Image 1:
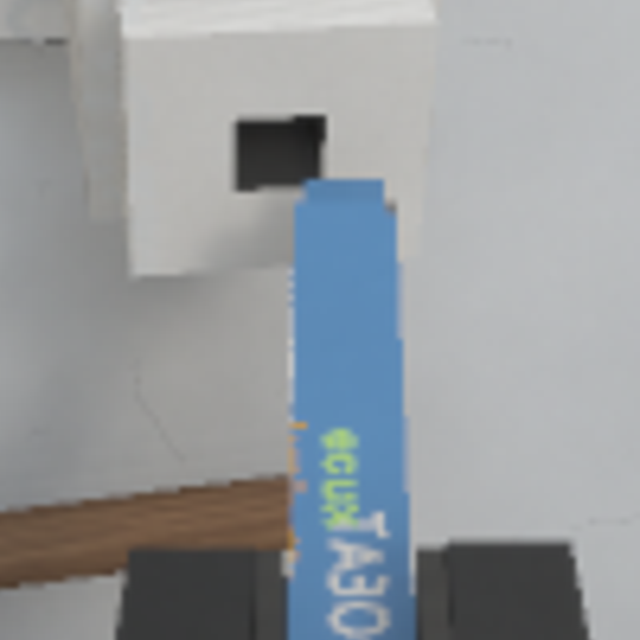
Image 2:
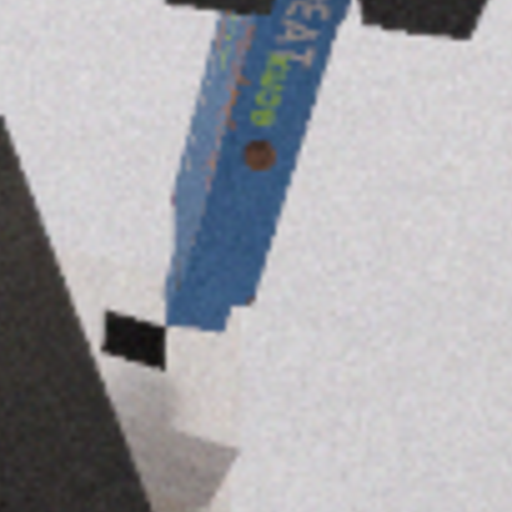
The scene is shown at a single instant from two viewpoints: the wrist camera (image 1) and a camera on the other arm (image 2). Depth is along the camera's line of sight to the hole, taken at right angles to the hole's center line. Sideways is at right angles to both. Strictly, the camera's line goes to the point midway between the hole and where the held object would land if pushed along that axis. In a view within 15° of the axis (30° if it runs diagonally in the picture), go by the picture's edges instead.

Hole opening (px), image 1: (279, 153)
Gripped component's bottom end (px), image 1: (344, 209)
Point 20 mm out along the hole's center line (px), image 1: (329, 381)
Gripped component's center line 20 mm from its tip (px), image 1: (348, 446)
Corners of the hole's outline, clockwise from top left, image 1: (235, 121), (324, 115), (321, 185), (235, 190)
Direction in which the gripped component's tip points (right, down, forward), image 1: [-0.04, -0.72, 0.69]
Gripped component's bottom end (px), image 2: (193, 310)
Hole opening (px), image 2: (134, 339)
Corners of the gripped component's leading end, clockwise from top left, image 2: (162, 287), (220, 295), (223, 334), (165, 326)
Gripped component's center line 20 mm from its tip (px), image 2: (245, 127)
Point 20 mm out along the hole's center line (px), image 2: (217, 172)
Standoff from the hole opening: 5.3 mm
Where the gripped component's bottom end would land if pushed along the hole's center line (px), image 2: (171, 352)
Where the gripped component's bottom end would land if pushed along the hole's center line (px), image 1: (331, 153)

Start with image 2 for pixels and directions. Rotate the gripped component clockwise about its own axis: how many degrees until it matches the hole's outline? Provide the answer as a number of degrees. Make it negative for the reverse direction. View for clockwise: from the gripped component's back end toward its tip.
3.0

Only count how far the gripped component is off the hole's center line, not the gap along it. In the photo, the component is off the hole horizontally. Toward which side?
The right side

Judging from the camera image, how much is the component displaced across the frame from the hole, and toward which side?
3.2 mm toward the right

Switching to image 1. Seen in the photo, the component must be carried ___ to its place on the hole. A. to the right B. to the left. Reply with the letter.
B

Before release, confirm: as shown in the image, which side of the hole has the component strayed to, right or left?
Right

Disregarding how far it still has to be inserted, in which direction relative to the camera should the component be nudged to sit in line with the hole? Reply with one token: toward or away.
toward
